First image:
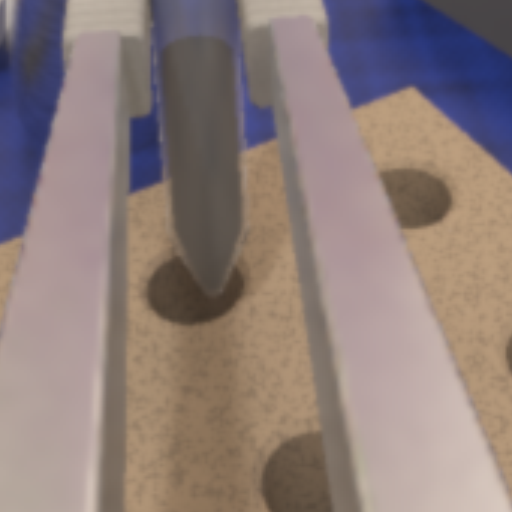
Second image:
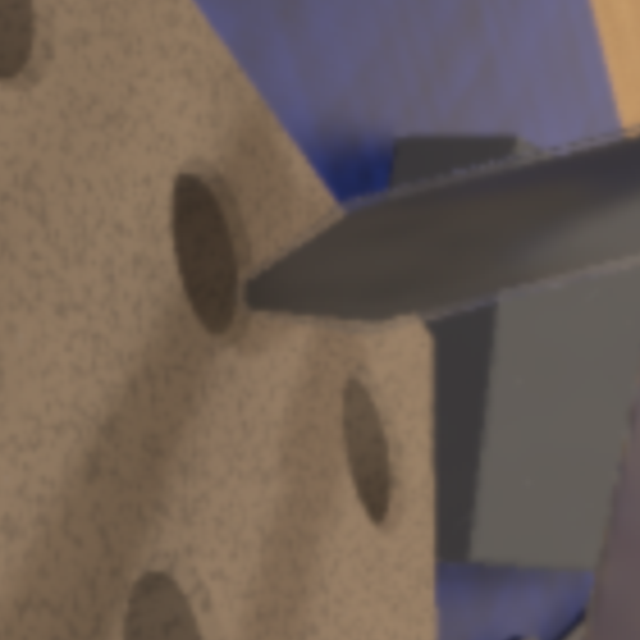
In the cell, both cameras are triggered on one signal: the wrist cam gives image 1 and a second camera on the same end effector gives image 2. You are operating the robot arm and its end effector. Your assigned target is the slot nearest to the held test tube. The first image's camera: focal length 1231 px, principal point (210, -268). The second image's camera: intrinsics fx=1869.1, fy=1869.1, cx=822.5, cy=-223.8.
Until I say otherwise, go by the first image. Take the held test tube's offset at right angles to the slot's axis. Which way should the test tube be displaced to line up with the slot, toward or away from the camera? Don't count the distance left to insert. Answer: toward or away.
away
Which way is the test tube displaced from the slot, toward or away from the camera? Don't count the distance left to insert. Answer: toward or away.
toward
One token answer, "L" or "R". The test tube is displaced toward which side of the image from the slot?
R
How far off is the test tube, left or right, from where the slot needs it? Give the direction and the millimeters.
2 mm right
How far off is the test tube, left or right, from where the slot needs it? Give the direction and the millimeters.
2 mm right
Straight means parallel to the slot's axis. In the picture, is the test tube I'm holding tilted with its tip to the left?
Yes
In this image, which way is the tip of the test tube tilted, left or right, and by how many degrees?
Left, 2 degrees
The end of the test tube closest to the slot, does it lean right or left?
It leans left.
